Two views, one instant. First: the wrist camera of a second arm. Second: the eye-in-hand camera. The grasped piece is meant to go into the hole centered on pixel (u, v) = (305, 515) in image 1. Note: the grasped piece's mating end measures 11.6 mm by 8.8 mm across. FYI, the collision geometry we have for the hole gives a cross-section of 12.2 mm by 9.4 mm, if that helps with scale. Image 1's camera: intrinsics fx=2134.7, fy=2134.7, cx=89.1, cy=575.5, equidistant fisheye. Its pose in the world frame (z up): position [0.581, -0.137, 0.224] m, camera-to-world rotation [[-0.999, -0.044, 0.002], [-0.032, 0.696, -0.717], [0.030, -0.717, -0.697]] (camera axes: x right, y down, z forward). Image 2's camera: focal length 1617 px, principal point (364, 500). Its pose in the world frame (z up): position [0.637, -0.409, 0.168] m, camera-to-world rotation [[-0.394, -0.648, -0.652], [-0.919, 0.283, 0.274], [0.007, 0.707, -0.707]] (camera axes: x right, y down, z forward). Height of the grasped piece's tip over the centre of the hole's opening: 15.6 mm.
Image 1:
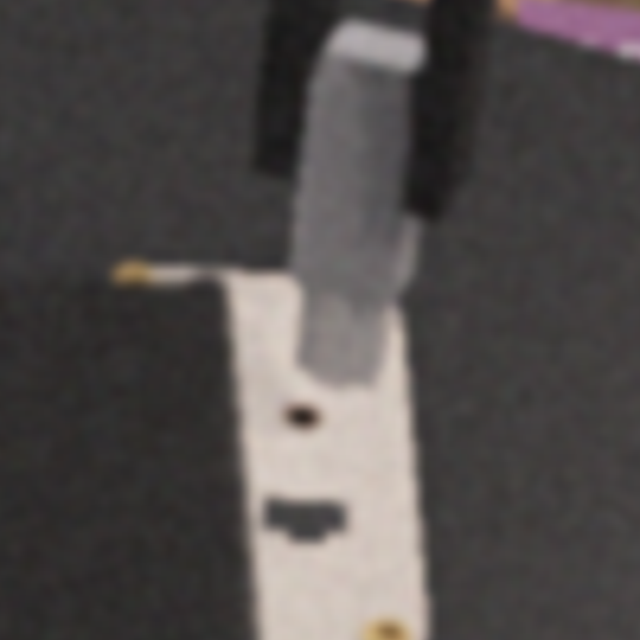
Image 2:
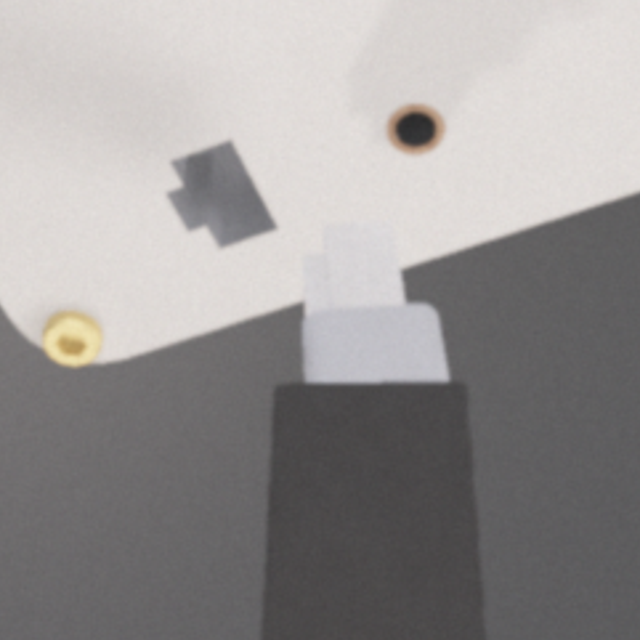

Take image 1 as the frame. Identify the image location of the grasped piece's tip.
(339, 368)
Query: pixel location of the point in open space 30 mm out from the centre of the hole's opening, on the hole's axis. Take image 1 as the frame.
(328, 347)
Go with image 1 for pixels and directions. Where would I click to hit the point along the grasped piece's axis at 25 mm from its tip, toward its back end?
(359, 215)
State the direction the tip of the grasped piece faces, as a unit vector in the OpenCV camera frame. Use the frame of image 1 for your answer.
[-0.04, 0.76, 0.64]
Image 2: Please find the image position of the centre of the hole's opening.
(225, 195)
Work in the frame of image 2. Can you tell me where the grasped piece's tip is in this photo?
(358, 270)
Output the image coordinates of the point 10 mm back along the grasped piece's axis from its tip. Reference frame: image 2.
(366, 333)
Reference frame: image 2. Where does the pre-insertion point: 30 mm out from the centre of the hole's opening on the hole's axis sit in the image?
(207, 381)
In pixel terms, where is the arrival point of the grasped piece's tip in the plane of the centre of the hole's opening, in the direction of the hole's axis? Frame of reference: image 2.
(358, 180)
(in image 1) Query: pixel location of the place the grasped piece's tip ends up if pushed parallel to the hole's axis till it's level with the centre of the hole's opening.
(328, 453)
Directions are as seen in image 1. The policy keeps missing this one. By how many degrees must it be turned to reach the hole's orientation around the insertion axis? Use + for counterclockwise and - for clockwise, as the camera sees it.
21°
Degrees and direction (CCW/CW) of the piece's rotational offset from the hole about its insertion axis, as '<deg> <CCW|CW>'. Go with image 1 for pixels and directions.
21 CW
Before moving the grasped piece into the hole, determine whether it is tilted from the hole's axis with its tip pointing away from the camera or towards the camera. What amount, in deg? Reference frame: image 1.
4° towards
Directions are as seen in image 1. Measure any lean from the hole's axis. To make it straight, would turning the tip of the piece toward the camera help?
No
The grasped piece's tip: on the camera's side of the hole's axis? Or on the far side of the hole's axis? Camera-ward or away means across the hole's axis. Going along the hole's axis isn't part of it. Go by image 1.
far side
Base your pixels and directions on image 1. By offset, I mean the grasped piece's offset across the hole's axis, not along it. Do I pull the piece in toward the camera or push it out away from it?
Pull it in toward the camera, 14 mm.
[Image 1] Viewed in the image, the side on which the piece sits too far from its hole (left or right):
Right
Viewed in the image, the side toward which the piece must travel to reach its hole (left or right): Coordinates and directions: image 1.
Left
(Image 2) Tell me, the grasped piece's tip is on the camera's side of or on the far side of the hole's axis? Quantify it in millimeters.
3 mm to the camera's side
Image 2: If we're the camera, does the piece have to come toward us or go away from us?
away from us
